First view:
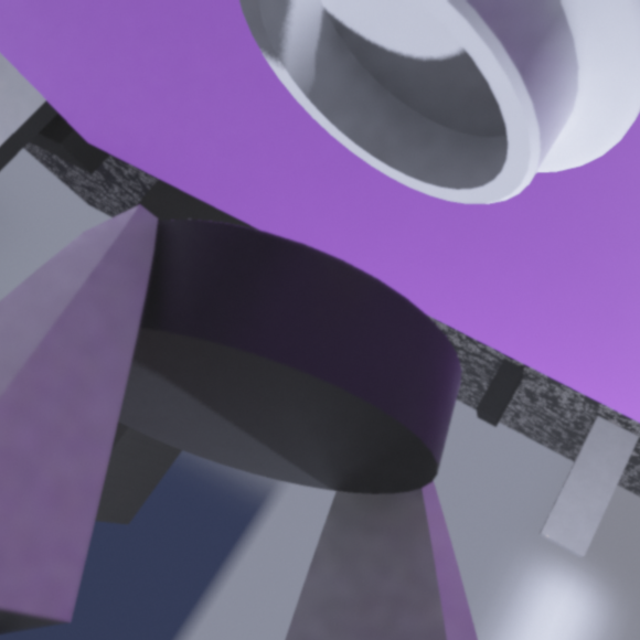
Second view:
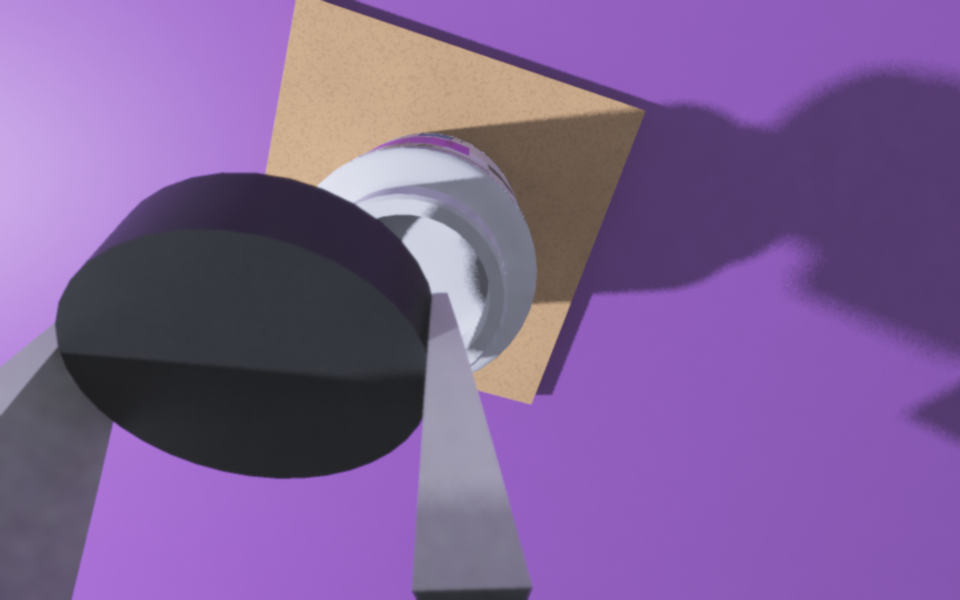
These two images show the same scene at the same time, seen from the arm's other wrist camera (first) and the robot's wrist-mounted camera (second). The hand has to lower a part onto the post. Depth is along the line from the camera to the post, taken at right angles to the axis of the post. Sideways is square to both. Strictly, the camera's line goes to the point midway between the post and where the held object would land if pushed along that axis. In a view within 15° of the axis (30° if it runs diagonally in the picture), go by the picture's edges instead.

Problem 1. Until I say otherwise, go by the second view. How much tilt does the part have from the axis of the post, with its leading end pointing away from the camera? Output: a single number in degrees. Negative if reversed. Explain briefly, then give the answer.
Leading end at (279, 313)
10 mm back along its center line: (263, 355)
If it were straight, that would be at (258, 337)
The difference has a component of 16.1 px farther from the camera
At about 5.67 px/mm, that's 16.1 / 5.67 = 2.8 mm
Its back end leans asin(2.8 / 10) = 16° that way, so its leading end points closer to the camera
So: -16

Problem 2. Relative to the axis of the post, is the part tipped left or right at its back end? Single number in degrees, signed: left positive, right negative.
-11

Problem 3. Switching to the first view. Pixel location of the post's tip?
(384, 90)

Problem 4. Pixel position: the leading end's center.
(291, 337)

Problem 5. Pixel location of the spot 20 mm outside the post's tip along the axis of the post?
(301, 198)

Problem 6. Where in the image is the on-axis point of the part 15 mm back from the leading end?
(252, 429)

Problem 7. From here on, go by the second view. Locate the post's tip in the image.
(405, 297)

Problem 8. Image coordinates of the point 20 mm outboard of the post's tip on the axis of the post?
(394, 331)

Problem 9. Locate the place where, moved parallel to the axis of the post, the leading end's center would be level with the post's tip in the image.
(327, 259)

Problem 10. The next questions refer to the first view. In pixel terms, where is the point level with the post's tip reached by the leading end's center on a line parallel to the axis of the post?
(406, 175)

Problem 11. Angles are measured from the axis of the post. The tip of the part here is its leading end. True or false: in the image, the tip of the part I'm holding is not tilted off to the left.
False
